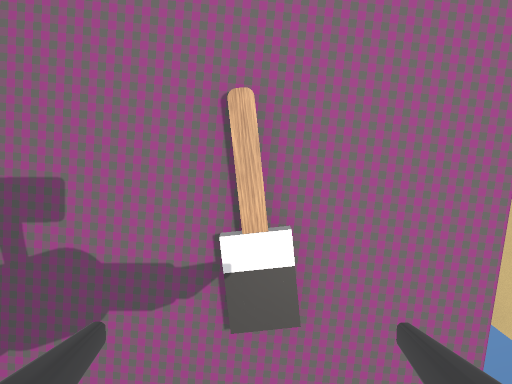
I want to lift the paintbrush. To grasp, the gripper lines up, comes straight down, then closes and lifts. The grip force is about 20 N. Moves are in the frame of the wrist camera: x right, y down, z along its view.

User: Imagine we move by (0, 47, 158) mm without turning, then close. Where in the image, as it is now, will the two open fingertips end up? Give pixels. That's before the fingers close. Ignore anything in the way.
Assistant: (185, 323) and (322, 323)

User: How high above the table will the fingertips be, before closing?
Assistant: 7 mm

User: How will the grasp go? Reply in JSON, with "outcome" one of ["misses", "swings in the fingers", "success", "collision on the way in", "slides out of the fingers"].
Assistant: {"outcome": "success"}

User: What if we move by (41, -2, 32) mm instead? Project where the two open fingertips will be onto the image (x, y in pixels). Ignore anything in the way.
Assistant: (231, 300) and (468, 301)

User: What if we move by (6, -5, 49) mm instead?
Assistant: (159, 285) and (374, 285)

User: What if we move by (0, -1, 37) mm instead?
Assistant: (137, 300) and (367, 300)

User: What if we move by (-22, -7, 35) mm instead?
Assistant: (83, 288) and (316, 289)

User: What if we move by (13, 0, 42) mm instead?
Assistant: (171, 300) and (394, 300)
